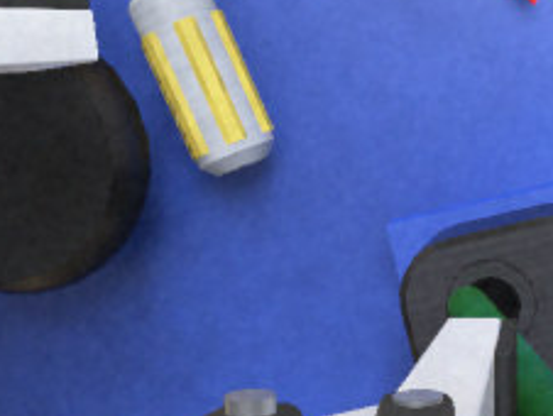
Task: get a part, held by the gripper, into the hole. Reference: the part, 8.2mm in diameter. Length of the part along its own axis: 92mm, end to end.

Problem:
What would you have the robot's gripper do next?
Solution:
Tilt the part's rear end 12° left, pivoting on its leading end. Move the part 4.5 mm right. Then push it straight in.
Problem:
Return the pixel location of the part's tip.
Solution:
(468,306)
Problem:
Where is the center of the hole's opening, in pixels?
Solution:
(490,306)
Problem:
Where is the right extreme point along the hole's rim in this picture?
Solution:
(516,306)
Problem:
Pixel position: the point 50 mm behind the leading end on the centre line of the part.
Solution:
(512,365)
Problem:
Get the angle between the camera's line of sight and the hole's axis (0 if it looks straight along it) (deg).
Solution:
11°
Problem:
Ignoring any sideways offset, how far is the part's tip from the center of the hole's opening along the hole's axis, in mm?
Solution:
Unclear when looking along the axis: roughly 0 to 20 mm. A look from the side would help.
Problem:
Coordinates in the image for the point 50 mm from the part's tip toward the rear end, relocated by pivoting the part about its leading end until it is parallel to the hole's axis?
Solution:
(444,363)
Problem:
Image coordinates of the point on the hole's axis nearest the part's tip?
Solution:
(490,307)
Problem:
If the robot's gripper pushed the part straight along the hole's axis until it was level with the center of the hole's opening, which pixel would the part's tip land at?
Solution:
(468,306)
